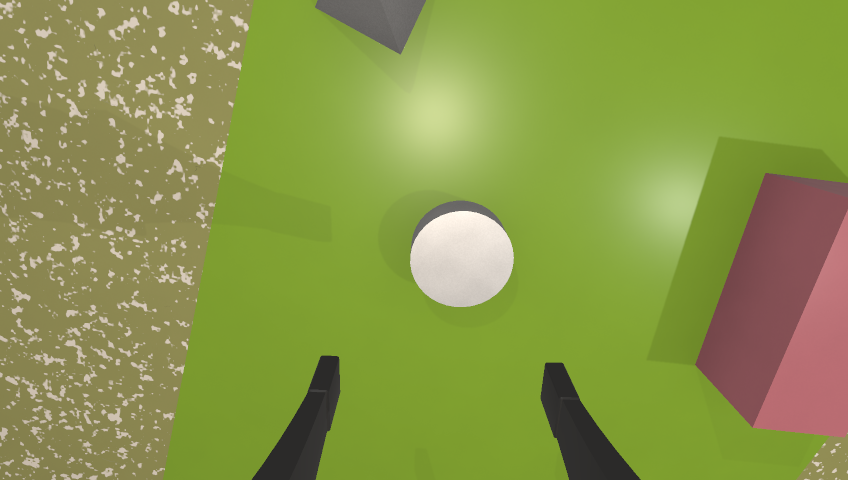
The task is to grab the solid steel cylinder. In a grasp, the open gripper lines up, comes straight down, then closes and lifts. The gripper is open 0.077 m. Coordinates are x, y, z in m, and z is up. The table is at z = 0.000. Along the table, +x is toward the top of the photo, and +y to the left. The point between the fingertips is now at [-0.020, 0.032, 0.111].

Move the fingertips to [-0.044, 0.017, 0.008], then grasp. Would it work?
No

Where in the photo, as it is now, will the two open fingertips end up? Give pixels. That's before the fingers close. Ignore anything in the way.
[395, 304] and [524, 308]
